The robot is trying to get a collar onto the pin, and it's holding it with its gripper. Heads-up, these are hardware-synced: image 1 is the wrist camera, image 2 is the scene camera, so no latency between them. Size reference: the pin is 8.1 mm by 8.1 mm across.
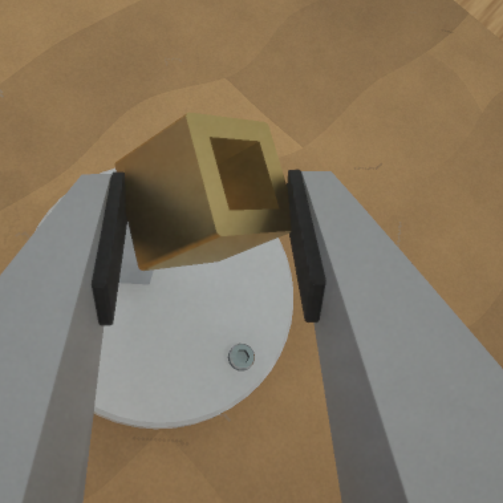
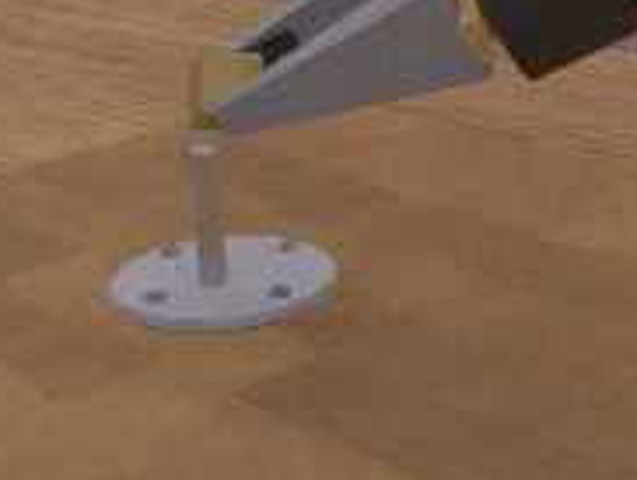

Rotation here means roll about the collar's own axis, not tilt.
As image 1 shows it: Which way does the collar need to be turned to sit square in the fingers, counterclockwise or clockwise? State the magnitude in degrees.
Clockwise, 18°
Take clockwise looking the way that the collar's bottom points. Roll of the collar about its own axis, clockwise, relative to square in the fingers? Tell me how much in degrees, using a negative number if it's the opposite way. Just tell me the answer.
-18
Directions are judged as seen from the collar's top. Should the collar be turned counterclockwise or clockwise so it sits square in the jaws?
Clockwise
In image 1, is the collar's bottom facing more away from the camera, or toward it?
Away
